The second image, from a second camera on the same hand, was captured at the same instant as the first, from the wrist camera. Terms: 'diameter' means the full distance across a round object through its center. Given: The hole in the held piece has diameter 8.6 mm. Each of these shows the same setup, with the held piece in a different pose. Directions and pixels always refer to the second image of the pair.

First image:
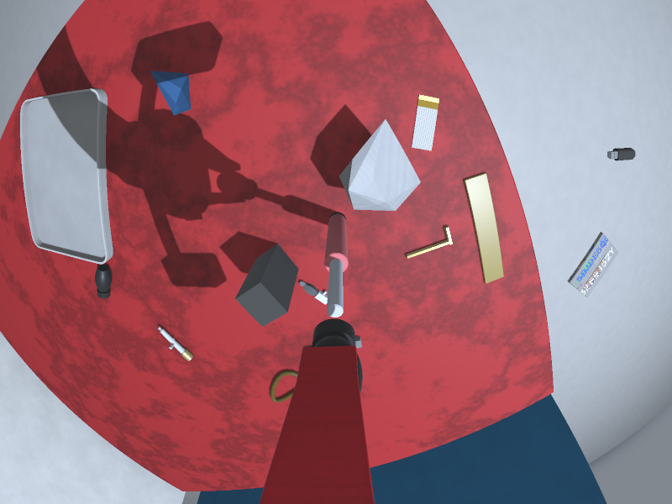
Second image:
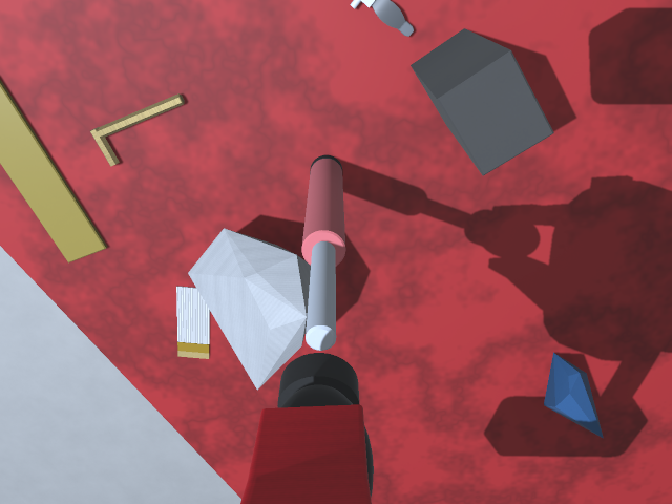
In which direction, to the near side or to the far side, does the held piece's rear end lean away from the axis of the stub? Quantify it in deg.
0.0 degrees

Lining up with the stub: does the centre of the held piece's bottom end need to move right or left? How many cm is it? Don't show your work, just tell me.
0.00 cm

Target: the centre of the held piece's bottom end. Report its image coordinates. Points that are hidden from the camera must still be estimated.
(319, 383)

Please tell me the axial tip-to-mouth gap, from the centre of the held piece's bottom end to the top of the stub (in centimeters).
1.73 cm

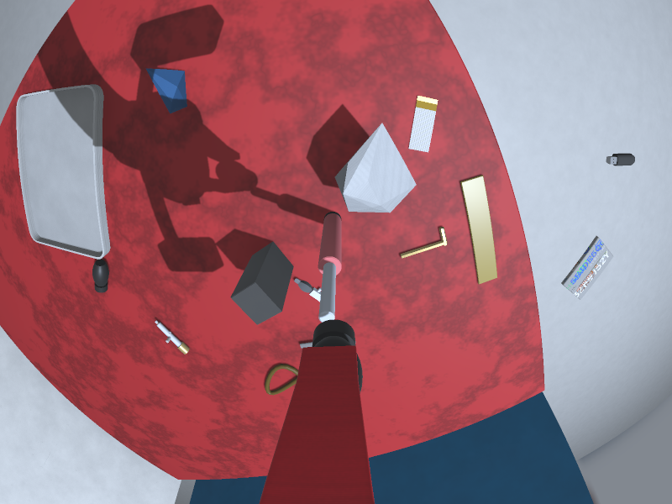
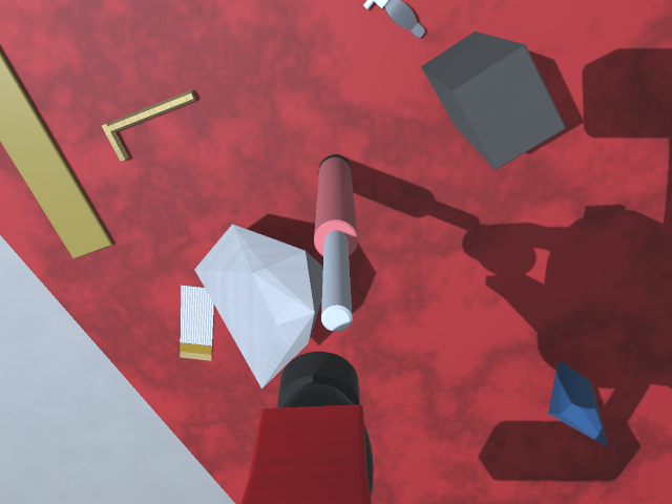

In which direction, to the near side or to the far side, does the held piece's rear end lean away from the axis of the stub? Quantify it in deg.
far side, 3.4 degrees

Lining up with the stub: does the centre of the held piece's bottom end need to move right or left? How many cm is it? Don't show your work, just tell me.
right, 0.41 cm

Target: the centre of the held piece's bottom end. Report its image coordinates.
(319, 381)

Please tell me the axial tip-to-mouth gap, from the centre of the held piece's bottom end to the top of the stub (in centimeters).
1.85 cm

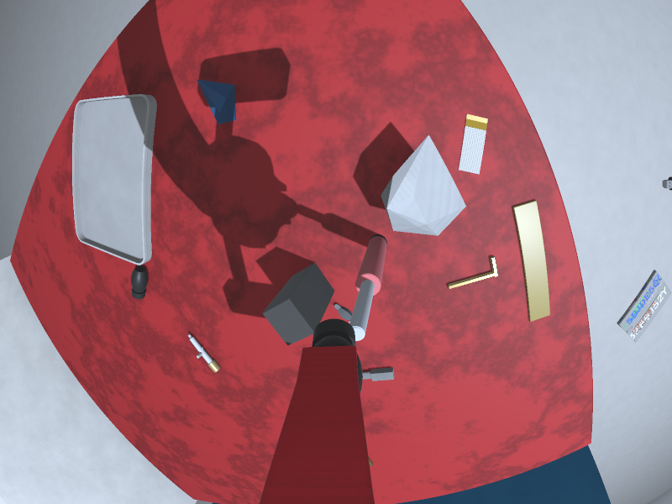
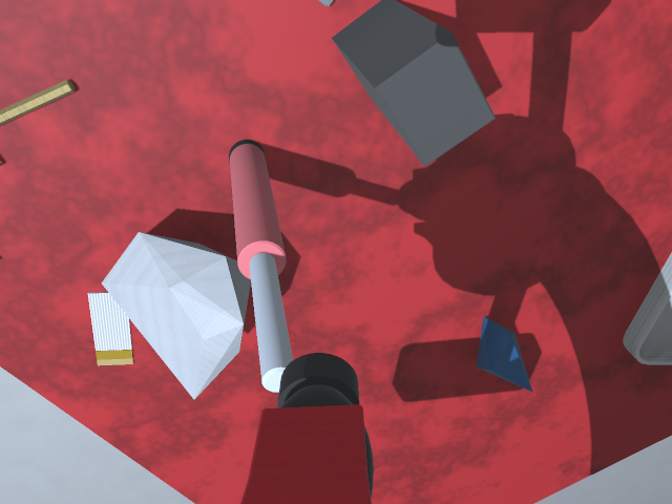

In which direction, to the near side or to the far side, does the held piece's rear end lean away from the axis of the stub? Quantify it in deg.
near side, 6.8 degrees

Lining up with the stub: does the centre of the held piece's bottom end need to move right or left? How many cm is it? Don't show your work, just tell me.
left, 0.92 cm

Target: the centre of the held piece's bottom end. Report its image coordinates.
(319, 383)

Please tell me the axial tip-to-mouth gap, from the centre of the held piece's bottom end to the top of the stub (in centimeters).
0.20 cm
